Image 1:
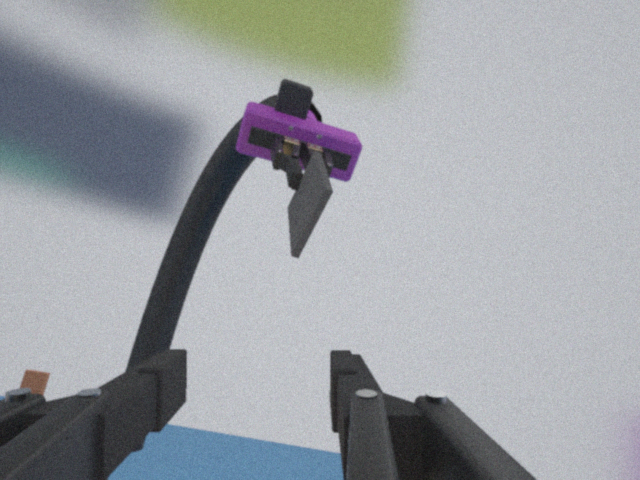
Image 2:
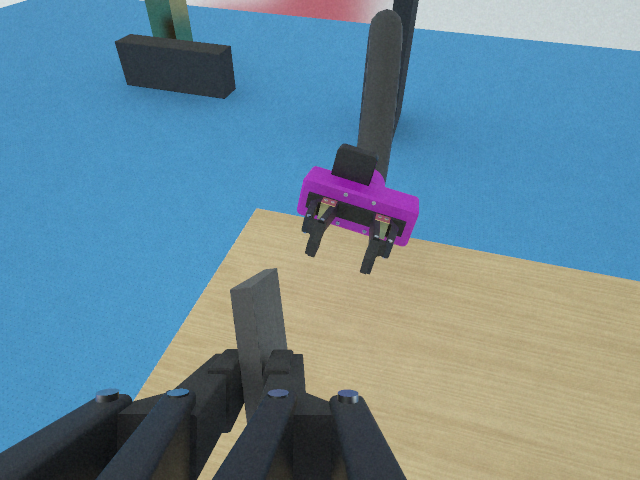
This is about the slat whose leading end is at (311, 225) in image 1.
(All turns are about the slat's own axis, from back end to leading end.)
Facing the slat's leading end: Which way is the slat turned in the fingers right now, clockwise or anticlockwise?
Clockwise
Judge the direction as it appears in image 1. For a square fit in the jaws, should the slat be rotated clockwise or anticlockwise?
Anticlockwise
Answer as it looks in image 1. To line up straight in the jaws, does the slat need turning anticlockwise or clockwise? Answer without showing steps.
Anticlockwise
